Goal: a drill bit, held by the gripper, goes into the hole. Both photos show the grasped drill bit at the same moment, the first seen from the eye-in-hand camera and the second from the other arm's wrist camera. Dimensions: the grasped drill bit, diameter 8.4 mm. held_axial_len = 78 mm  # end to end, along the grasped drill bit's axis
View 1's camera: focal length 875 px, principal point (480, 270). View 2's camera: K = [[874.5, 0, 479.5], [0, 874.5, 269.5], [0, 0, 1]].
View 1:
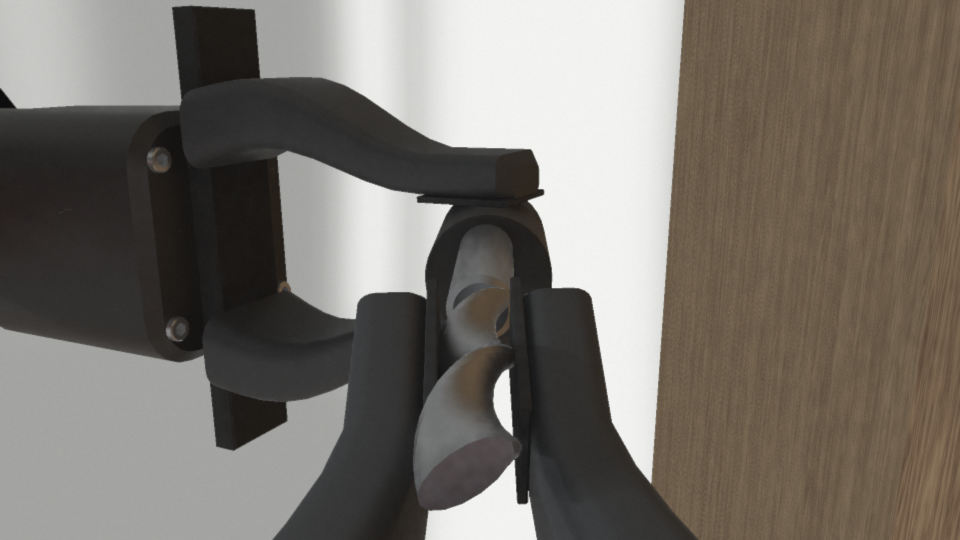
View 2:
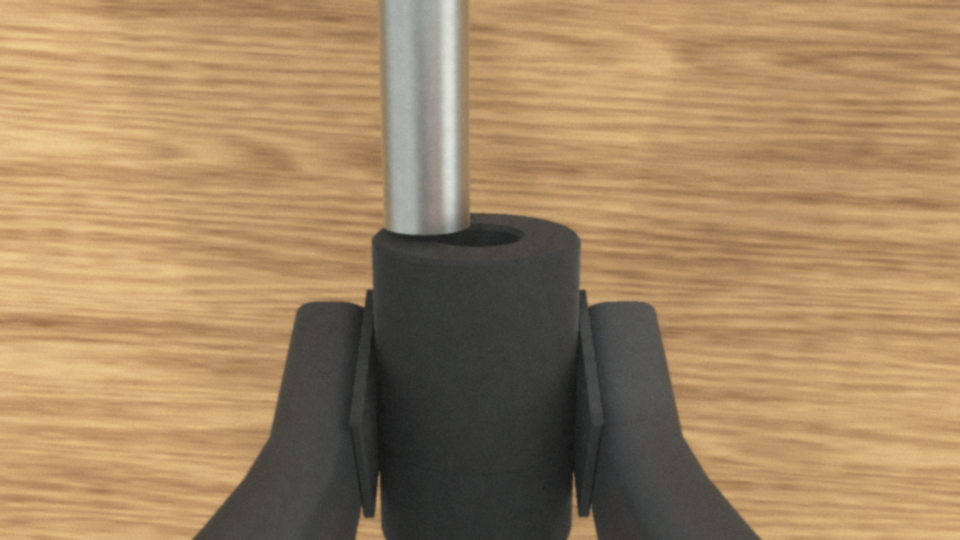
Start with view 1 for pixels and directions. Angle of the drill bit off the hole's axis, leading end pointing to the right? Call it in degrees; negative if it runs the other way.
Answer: 0
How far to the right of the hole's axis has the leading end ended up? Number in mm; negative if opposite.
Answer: 0
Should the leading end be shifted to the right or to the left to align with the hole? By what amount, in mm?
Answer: 0 mm
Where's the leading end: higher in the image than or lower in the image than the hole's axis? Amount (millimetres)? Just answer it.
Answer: higher, 5 mm
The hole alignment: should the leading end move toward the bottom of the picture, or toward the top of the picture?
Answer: down
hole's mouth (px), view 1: (488, 278)
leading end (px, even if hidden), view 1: (486, 249)
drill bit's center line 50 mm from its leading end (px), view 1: (476, 349)
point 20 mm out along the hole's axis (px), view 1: (484, 313)
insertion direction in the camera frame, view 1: [0.03, -0.23, 0.97]
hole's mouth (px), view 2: (476, 234)
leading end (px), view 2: (427, 233)
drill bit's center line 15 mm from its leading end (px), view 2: (424, 77)
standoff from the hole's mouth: 0 mm
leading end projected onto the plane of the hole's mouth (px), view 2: (427, 235)
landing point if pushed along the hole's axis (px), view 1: (486, 249)
